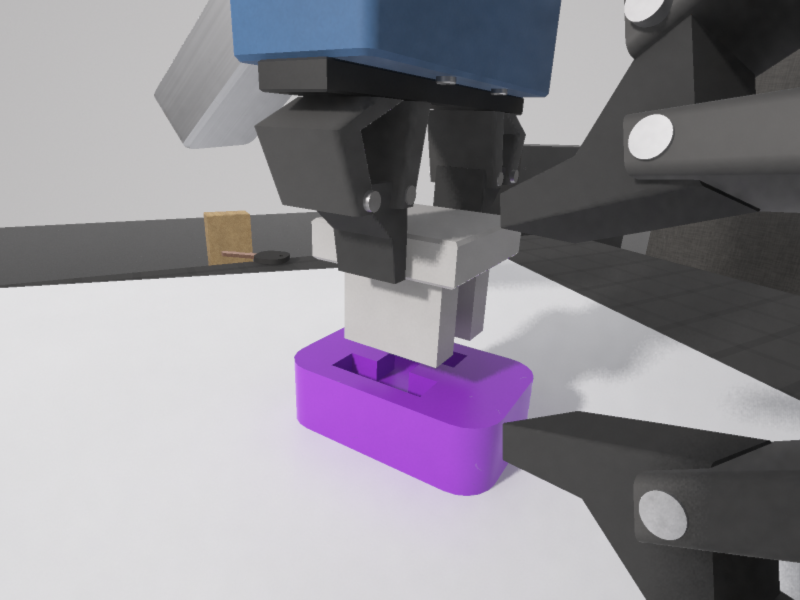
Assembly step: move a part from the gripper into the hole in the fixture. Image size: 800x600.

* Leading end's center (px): [415, 334]
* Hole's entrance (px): [401, 360]
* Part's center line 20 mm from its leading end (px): [419, 277]
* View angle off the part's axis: 66 degrees
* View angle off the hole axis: 63 degrees
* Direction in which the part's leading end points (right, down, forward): [-0.04, 0.94, 0.34]
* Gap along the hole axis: 11.4 mm
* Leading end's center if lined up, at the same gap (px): [403, 330]
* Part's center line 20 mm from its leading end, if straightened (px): [419, 277]
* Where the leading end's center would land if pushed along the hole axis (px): [414, 364]

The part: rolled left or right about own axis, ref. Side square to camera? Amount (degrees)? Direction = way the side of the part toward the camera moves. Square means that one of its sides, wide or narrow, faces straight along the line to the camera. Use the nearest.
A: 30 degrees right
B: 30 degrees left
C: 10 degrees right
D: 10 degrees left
B

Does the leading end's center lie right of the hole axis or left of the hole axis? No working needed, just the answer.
Right

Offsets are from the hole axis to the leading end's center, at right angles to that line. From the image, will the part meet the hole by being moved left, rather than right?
Yes

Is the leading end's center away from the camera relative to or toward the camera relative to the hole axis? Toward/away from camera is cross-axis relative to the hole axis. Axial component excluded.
Toward

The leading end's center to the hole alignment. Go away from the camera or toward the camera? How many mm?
2.6 mm away
